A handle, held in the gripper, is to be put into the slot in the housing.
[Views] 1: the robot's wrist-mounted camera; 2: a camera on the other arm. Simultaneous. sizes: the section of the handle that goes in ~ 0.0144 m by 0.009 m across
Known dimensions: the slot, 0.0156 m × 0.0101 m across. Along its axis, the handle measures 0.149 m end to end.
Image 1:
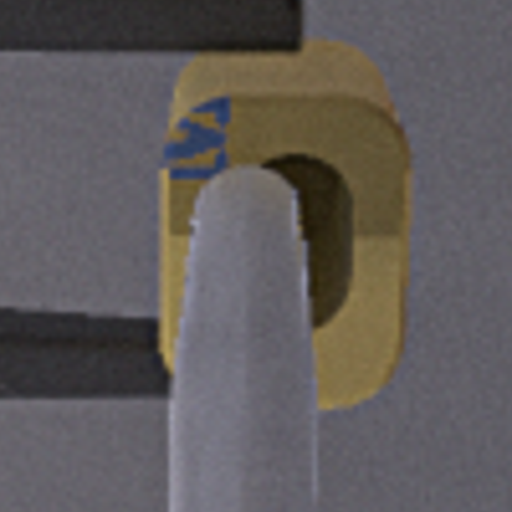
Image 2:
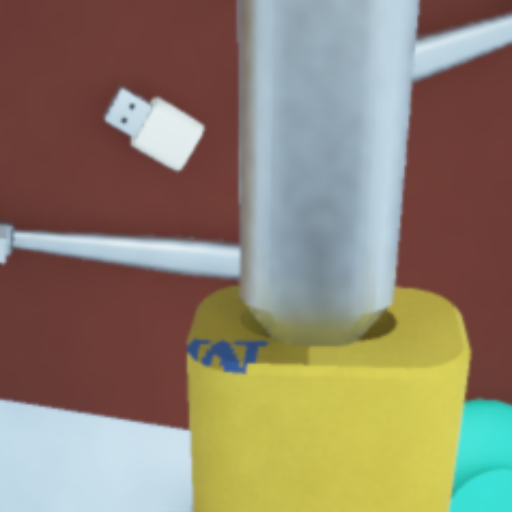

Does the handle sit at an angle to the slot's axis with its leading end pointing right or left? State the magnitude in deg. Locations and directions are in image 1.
0 deg
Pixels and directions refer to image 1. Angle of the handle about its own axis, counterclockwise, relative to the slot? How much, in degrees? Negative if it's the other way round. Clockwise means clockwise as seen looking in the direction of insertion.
0
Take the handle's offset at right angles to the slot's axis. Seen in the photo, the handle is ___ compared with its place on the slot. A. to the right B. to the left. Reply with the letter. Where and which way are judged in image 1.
B
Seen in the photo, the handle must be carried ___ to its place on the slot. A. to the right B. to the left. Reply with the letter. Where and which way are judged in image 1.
A
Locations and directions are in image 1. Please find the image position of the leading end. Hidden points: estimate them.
(246, 242)
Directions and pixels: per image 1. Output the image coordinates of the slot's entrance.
(293, 245)
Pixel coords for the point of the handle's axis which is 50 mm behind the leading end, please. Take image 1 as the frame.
(243, 402)
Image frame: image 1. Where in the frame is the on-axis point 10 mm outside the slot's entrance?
(295, 271)
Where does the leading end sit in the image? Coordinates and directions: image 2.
(314, 334)
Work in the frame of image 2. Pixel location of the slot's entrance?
(318, 319)
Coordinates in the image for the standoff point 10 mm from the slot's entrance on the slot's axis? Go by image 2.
(322, 219)
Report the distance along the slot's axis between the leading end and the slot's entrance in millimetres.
0 mm
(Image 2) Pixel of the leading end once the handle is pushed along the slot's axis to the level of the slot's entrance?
(314, 335)
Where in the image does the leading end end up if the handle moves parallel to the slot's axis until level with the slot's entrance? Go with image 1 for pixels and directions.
(246, 241)
